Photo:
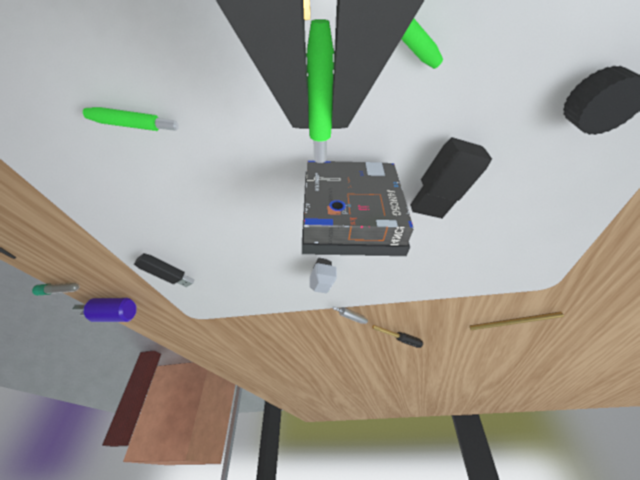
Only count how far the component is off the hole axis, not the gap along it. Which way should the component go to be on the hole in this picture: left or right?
right
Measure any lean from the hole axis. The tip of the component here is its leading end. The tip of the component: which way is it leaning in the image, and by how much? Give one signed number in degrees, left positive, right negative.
-1.9°
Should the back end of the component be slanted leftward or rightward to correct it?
It should be slanted rightward.
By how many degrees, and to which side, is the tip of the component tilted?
1.9° to the right
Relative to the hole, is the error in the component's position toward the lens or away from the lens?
Toward the lens
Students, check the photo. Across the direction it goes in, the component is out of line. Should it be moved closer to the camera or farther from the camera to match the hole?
Farther
